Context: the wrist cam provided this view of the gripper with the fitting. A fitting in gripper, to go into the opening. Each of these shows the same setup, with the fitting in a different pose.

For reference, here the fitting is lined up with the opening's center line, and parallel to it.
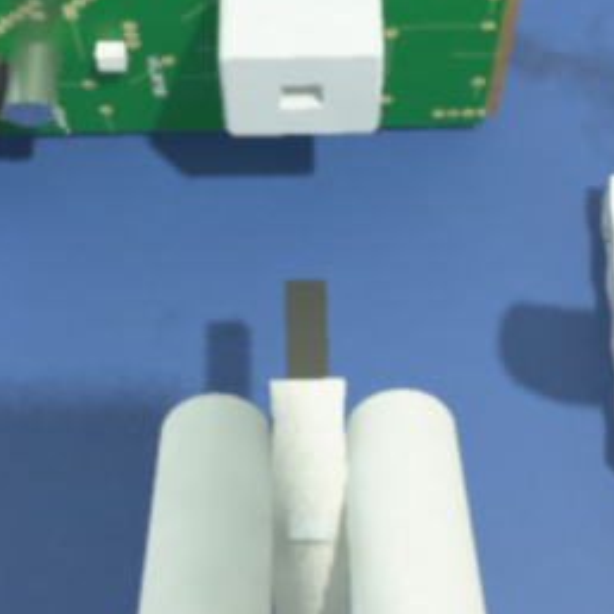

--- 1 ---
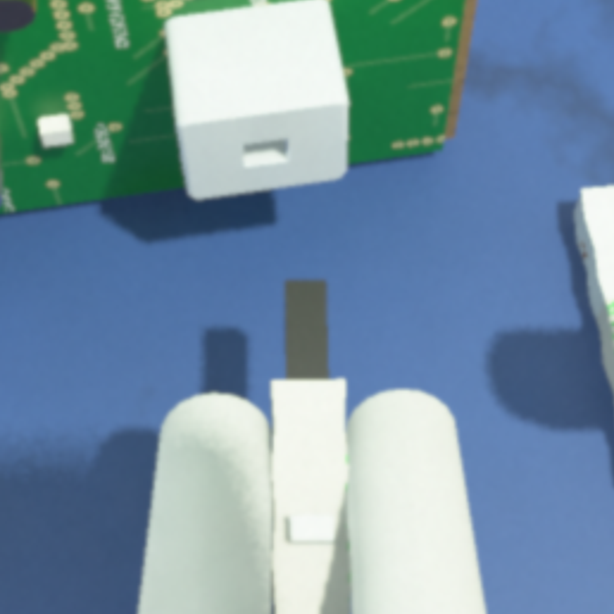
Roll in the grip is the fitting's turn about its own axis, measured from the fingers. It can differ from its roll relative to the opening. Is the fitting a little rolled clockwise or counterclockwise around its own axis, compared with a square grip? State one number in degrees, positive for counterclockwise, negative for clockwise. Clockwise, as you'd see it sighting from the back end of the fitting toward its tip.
-2
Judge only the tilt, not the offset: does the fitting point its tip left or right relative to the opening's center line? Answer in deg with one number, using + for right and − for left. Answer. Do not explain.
8
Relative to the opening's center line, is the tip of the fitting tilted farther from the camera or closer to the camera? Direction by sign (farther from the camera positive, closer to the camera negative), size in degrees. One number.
0
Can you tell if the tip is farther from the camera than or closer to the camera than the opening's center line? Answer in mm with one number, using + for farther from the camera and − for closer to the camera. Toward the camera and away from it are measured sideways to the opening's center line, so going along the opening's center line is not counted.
2.5

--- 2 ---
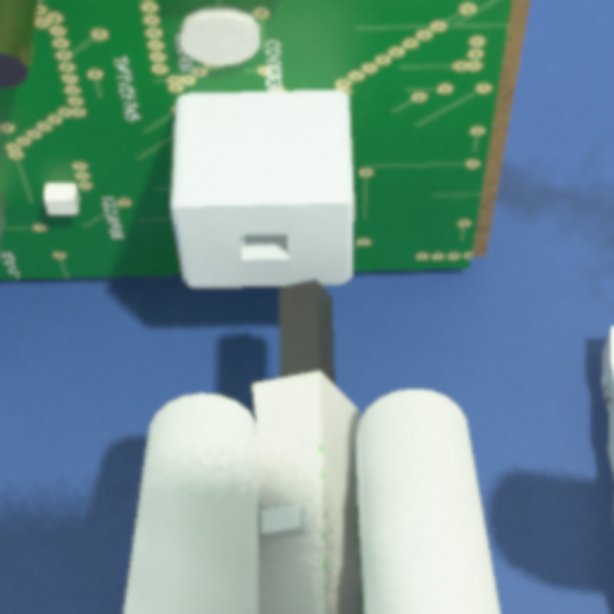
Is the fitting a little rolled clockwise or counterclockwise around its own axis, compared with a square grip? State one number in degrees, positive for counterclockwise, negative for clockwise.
22
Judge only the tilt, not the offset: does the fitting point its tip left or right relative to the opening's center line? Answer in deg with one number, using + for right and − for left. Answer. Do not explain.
0
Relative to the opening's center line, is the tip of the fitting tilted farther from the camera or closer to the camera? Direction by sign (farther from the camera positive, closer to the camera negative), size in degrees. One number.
0
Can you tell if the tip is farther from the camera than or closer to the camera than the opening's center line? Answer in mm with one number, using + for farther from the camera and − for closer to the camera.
4.5

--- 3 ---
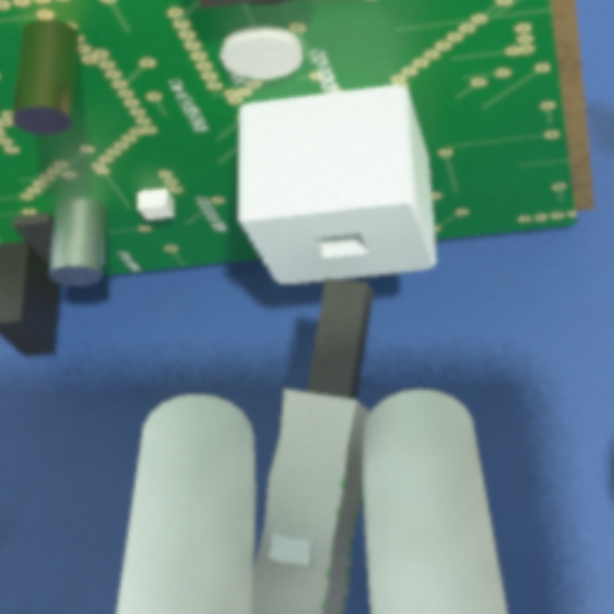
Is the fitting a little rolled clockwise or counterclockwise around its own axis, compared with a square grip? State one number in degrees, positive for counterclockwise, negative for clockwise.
12
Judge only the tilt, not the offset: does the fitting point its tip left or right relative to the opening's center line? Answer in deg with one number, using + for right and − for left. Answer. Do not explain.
12
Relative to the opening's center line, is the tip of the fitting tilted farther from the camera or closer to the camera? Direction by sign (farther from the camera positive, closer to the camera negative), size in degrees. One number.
-11
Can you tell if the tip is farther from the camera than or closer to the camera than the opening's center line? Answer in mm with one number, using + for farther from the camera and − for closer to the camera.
-1.0

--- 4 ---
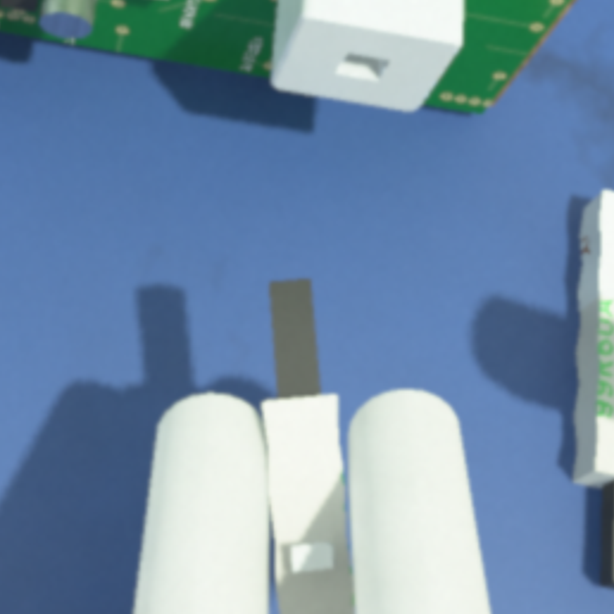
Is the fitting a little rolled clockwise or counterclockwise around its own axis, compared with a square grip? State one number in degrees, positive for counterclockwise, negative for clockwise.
0
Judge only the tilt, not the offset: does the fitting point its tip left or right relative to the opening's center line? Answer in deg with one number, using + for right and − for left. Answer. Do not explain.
-9
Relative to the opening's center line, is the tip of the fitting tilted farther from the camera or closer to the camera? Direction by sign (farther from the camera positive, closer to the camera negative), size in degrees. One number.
-10
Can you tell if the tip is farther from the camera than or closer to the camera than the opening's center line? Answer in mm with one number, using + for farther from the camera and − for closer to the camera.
-1.1
